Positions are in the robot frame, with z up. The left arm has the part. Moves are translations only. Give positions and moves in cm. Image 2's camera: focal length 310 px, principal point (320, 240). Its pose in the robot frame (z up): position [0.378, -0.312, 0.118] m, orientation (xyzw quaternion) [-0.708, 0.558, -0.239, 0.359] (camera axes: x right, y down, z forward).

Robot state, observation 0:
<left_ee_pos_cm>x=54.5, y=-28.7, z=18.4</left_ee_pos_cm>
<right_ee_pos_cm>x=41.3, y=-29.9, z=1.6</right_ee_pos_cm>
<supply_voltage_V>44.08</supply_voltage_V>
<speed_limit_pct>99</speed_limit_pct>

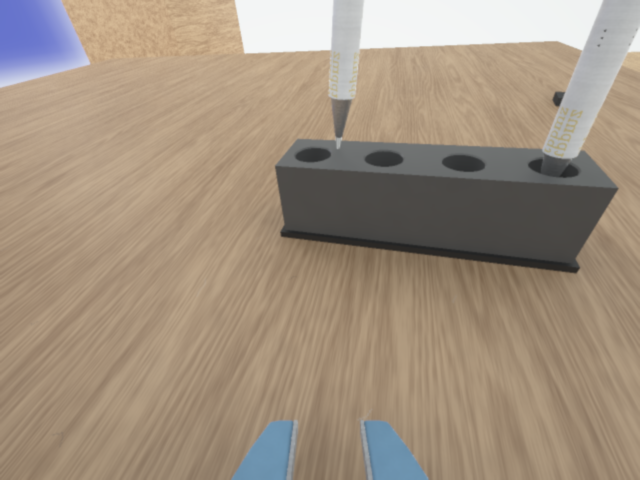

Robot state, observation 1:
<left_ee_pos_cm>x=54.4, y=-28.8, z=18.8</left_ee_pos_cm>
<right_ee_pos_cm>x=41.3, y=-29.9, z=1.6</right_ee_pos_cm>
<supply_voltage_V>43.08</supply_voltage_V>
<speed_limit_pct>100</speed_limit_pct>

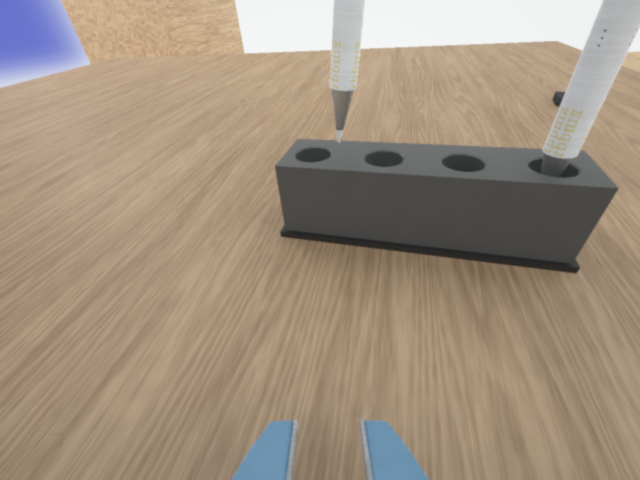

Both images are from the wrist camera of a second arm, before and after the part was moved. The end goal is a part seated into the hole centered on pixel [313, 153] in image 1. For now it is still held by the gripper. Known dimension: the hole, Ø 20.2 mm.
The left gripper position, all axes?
x=54.4, y=-28.8, z=18.8
